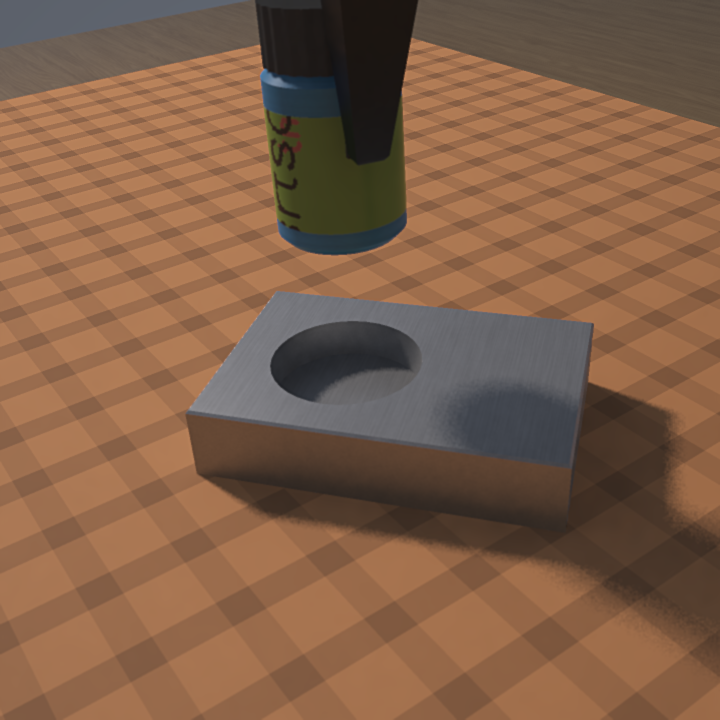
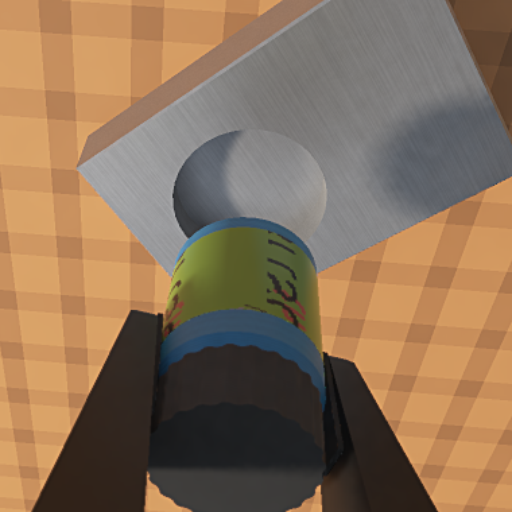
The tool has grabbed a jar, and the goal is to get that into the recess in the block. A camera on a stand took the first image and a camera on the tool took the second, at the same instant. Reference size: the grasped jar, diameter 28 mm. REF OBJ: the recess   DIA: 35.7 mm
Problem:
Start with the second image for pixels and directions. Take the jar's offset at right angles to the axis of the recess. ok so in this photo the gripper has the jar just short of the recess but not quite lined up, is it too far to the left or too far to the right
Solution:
too far to the left
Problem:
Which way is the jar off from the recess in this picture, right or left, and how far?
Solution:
Left, 0.9 mm
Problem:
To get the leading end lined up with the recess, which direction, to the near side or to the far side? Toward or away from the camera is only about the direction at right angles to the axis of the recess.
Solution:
far side
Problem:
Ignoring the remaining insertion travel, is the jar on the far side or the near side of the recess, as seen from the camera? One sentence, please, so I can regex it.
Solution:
It is on the near side.
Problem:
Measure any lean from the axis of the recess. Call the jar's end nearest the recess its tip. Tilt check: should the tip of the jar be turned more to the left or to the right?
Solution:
left
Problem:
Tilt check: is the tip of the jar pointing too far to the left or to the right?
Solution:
right
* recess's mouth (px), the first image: (346,360)
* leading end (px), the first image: (343,232)
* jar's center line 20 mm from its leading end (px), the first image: (336,142)
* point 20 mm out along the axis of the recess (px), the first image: (340,284)
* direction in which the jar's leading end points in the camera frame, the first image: [0.06, 0.85, 0.52]
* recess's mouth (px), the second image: (248,201)
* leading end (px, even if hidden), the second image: (244,273)
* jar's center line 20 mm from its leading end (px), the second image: (240,339)
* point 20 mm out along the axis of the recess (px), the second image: (249,249)
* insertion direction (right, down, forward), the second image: [0.07, -0.65, 0.76]
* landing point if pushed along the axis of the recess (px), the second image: (245,192)
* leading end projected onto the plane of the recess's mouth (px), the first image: (351,354)
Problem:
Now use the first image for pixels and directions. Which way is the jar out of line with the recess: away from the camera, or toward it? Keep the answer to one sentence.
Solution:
It is out of line away from the camera.
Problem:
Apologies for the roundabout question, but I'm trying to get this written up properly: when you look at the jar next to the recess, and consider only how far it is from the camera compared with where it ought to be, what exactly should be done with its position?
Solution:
Move it closer to the camera
